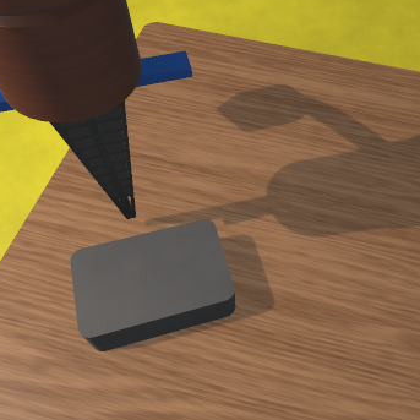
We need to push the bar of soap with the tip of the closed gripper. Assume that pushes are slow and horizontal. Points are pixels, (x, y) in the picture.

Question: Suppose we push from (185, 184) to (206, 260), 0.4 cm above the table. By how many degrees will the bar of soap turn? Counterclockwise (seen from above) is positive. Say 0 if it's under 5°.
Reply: -17
